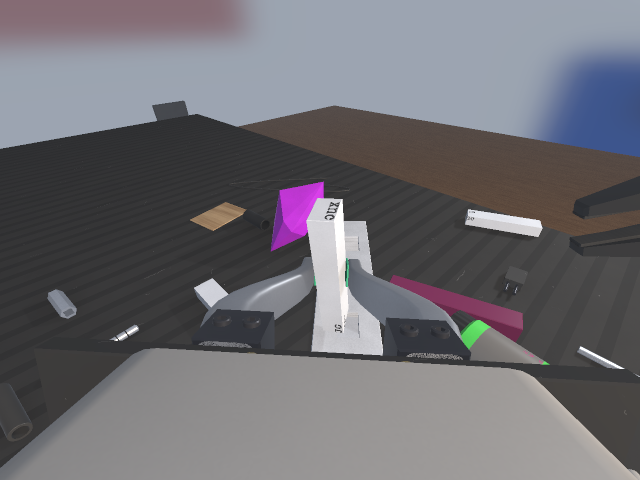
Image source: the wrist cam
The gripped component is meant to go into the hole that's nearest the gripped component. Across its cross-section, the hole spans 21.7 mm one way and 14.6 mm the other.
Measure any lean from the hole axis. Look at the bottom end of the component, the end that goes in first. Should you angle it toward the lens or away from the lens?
toward
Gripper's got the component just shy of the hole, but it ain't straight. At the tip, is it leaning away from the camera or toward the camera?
Away
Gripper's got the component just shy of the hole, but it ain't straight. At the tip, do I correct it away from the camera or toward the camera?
Toward
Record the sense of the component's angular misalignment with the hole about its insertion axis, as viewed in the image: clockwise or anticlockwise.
clockwise
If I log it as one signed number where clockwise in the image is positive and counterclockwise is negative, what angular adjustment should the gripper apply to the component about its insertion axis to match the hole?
-10.8°
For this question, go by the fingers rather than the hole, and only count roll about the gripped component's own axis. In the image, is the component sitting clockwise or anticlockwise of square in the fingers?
clockwise
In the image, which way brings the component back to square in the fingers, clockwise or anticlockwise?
anticlockwise
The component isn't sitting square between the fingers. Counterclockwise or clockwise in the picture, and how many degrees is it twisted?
Clockwise, 10.5°
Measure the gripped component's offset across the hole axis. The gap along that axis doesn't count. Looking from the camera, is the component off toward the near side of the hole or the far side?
Near side
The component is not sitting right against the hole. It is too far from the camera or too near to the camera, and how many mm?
Too near to the camera, by 1.9 mm.
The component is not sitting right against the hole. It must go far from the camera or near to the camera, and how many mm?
Far from the camera, by 1.9 mm.
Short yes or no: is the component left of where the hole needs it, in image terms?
Yes
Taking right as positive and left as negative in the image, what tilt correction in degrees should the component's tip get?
-3.7°
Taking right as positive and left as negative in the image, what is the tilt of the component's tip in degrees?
3.7°
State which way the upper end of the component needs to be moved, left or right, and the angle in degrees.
Right, 3.7 degrees
